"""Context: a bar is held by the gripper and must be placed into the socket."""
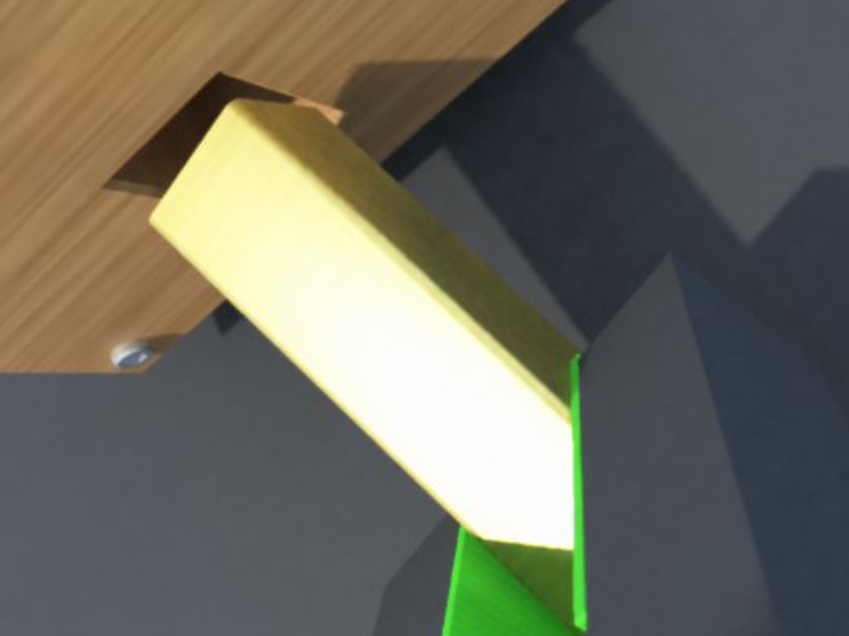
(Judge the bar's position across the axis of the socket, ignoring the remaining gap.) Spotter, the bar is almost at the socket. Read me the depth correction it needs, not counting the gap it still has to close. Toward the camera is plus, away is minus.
-3 mm
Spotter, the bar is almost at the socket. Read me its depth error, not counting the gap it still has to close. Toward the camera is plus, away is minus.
+3 mm
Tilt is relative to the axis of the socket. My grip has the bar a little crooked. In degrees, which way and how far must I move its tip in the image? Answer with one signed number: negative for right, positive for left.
-19.2°
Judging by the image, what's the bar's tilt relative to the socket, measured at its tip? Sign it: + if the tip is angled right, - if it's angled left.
-19.2°
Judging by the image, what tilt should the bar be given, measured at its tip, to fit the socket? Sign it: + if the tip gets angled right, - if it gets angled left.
19.2°
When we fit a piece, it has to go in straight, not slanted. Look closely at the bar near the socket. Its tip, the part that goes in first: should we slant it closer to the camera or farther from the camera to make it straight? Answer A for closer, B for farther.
B
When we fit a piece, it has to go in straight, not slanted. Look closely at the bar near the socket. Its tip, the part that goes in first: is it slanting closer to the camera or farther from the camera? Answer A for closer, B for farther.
A
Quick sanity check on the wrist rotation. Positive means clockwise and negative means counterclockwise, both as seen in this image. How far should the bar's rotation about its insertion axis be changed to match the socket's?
-1.8°
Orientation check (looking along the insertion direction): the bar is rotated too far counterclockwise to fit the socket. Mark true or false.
False
